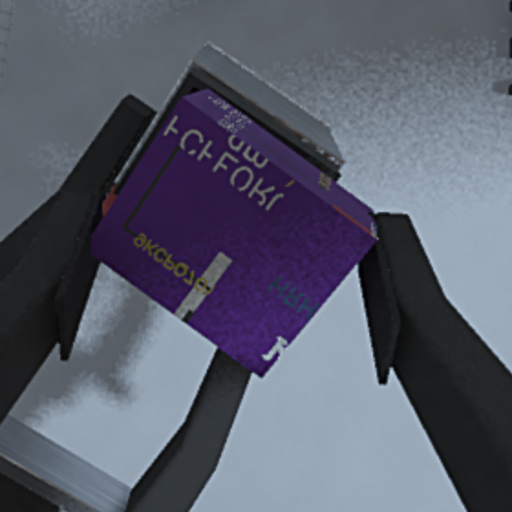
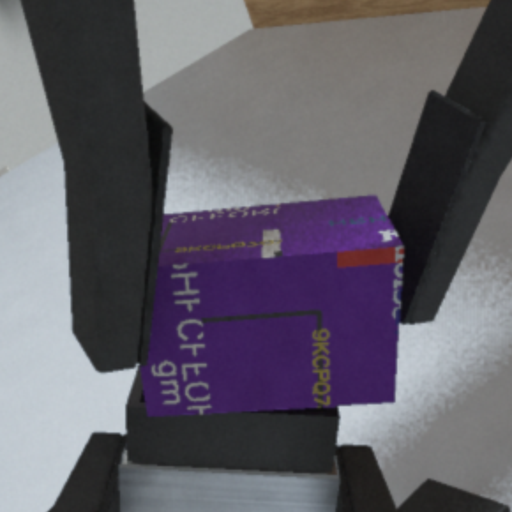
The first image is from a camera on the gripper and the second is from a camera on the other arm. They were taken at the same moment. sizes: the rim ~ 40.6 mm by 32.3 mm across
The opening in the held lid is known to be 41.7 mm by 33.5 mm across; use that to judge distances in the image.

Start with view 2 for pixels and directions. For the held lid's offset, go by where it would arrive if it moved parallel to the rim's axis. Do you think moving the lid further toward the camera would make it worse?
Yes

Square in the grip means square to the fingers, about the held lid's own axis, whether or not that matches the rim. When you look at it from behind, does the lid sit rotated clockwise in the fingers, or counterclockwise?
clockwise

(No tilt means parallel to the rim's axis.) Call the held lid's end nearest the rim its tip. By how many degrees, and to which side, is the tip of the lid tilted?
7.1° to the right

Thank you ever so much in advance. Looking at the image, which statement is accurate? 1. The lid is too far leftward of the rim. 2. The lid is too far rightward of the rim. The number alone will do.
2

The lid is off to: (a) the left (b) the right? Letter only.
b
